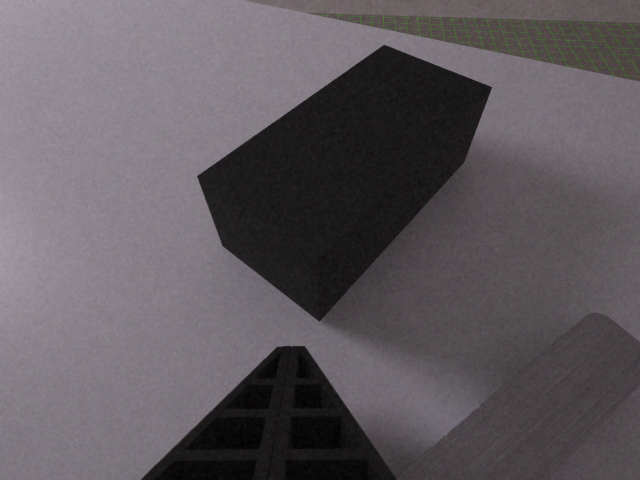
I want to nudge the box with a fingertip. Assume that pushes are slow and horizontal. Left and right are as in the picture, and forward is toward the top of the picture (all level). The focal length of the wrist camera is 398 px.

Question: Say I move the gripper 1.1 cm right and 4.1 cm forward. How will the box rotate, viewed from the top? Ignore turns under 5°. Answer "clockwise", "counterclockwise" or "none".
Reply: none
